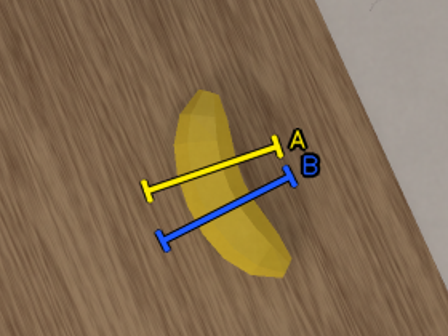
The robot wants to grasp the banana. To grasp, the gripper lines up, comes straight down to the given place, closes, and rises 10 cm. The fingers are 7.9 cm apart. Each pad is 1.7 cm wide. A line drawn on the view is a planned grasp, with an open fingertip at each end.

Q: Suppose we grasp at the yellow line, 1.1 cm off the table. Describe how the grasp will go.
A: It's held firmly, and lifts cleanly.
